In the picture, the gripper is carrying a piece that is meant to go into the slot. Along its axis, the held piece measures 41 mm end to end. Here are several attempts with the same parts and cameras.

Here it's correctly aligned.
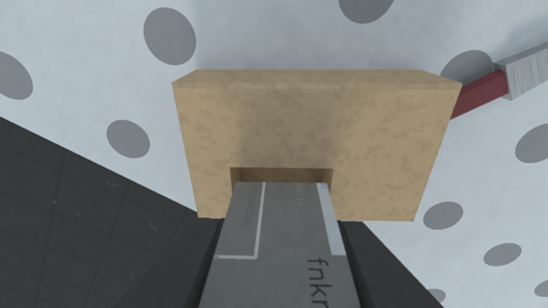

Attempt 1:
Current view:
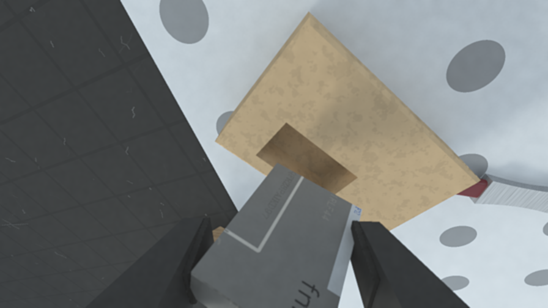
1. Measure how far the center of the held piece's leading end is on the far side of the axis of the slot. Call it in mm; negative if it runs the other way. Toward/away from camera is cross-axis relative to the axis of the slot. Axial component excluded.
+2

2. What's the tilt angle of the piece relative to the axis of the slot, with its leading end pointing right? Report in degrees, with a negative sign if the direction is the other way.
+19.9

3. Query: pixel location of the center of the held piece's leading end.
x=311, y=196

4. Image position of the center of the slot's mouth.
x=307, y=166

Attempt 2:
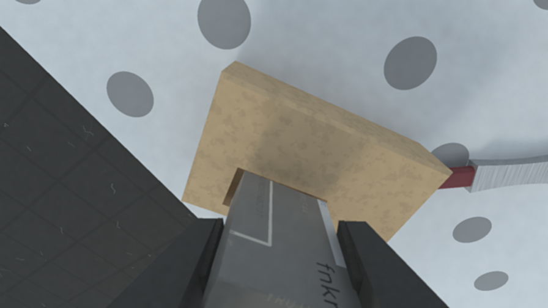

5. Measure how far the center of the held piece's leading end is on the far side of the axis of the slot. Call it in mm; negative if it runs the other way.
-5

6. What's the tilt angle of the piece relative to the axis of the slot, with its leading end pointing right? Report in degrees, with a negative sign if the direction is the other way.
-1.6

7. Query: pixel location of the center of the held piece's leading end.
x=278, y=200

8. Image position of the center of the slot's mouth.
x=274, y=202

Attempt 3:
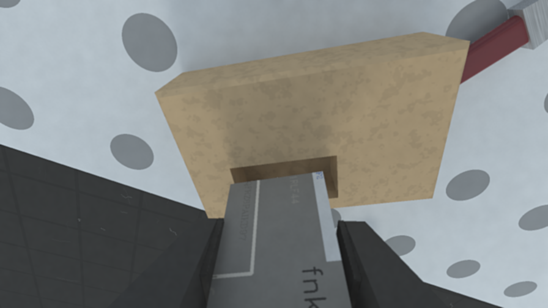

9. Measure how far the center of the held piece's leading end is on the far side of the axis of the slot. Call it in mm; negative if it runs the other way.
0

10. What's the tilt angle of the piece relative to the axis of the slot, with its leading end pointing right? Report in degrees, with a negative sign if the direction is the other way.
-0.8

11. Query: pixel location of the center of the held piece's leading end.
x=279, y=190

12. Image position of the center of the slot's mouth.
x=285, y=183

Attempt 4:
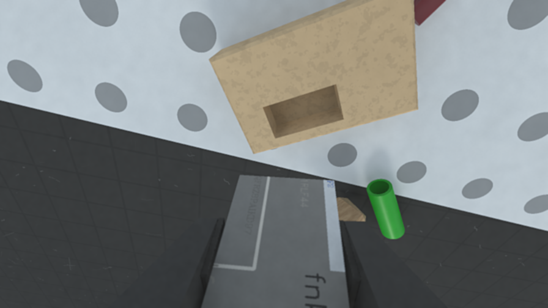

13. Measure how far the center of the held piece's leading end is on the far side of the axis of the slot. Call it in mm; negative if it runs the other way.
+6

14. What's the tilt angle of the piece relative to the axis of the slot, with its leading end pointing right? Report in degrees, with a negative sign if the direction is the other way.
+2.8

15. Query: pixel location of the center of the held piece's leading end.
x=285, y=190

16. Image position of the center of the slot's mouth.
x=303, y=113

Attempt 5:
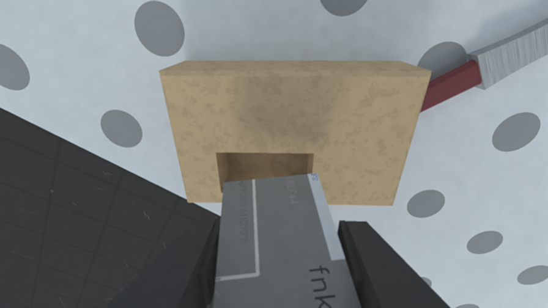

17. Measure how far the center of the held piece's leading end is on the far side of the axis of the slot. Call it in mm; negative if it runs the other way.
-1

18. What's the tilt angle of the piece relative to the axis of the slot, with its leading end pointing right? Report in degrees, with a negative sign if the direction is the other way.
-8.3

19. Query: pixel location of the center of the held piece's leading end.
x=271, y=190

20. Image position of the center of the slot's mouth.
x=265, y=174

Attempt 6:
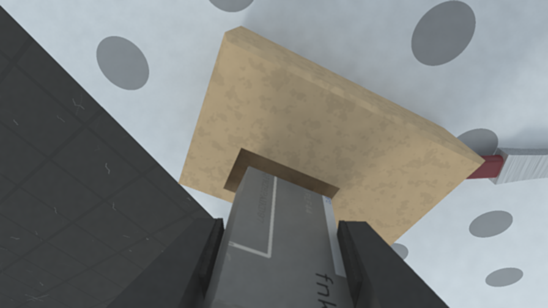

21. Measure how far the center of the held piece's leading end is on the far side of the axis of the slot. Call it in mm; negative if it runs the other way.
+2

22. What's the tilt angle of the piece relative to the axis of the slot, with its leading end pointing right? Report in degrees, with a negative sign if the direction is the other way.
-0.1

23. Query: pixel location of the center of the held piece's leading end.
x=282, y=195

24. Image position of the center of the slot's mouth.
x=280, y=188
